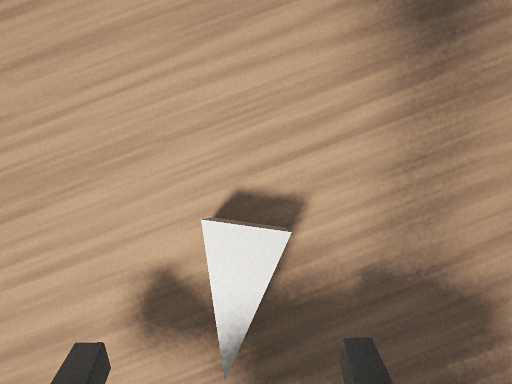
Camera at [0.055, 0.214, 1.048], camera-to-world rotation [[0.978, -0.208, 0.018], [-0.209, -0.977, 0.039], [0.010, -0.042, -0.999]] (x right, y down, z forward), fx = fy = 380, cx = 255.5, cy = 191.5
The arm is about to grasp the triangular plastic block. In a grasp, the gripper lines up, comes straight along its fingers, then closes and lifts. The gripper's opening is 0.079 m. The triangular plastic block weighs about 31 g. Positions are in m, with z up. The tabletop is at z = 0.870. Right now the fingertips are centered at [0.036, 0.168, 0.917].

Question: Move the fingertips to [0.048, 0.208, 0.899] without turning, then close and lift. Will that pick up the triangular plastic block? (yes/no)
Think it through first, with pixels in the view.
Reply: Open fingertips: [136, 230] and [339, 227]
Their height above the table: 0.029 m
Way in: clear.
The fingers overlap it by 0.011 m from their tips.
Width at the pads: 0.033 m
Once gripped, the pads press on it head-on.
Weight: about 31 g
Center of mass: [240, 269]
The pads can hold that.
Answer: yes
